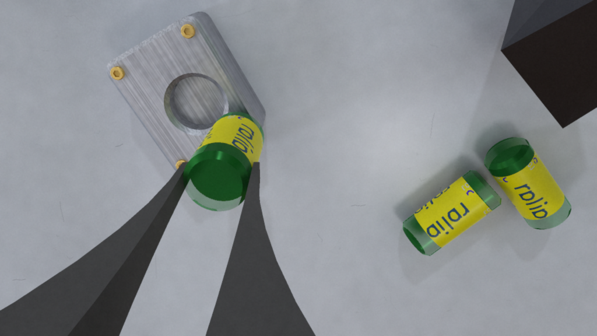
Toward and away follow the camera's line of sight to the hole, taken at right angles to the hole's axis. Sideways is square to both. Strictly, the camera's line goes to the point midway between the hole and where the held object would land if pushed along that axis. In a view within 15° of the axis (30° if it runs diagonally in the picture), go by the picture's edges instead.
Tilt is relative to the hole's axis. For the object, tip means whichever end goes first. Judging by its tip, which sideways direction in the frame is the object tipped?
Right

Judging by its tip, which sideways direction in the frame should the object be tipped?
Left

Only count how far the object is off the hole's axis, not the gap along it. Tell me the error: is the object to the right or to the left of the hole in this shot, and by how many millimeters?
To the right, 21.4 millimeters

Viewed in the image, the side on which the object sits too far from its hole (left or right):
Right
